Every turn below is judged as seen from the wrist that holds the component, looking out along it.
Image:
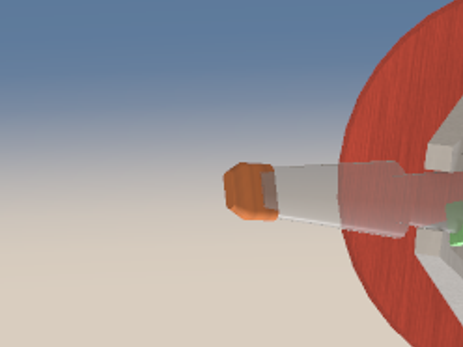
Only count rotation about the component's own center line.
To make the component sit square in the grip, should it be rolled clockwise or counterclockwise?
Counterclockwise
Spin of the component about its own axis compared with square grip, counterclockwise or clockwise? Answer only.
Clockwise
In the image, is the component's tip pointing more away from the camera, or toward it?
Toward
